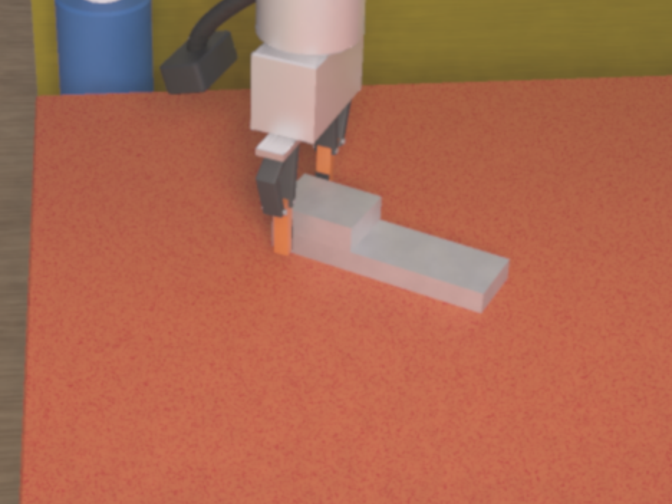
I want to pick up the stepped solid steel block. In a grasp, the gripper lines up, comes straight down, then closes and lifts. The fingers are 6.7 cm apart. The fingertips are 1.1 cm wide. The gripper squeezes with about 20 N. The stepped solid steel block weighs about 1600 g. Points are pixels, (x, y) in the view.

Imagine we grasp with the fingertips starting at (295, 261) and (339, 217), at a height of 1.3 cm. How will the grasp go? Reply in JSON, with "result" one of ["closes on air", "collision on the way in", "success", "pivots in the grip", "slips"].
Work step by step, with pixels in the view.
Way in: a finger hits the stepped solid steel block at (335, 189).
Answer: {"result": "collision on the way in"}
